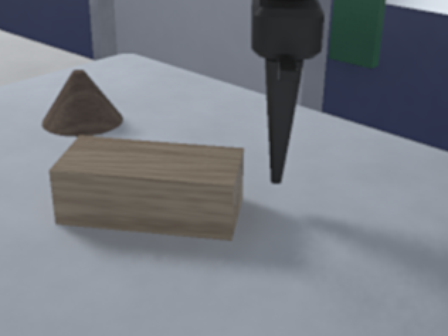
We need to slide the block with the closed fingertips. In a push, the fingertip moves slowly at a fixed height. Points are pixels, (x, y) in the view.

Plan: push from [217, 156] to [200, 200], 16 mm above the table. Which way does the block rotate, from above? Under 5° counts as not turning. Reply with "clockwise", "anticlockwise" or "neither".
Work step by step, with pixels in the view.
In the view, it goes mostly down.
The center of mass is at [151, 185]. Projected to the push's height, it's at [151, 192].
The push's line passes right of the center of mass.
Pushing down, right of the center of mass, turns it clockwise.
Answer: clockwise
